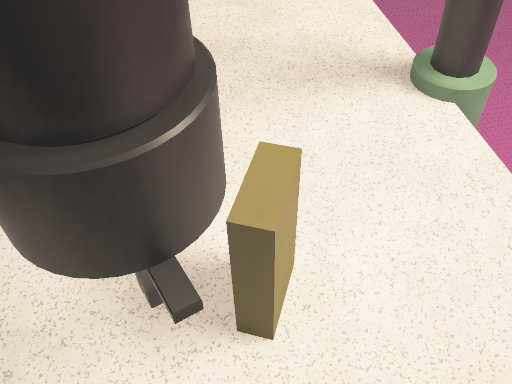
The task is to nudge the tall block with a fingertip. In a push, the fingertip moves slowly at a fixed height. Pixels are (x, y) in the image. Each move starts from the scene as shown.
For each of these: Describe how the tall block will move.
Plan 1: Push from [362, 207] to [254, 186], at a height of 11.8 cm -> It starts to tip over.
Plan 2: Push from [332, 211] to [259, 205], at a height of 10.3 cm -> It starts to tip over.
